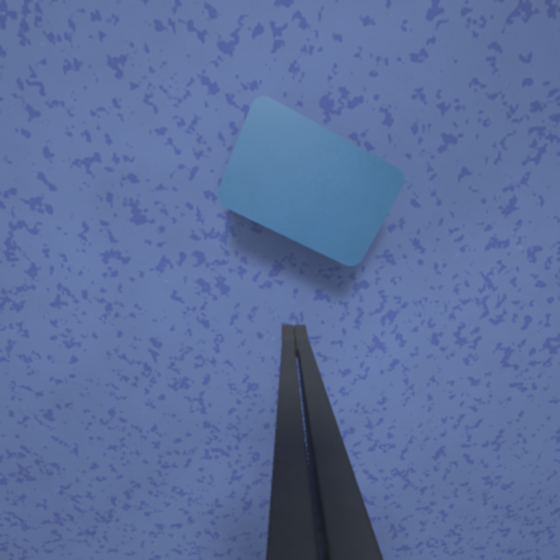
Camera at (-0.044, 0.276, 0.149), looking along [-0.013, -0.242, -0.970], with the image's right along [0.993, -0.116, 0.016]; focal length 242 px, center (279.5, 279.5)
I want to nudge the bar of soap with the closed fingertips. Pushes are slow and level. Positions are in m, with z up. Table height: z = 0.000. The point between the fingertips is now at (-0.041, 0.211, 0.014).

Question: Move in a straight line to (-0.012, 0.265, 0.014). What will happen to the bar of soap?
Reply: It slides, and turns counterclockwise by about 15° (seen from above).
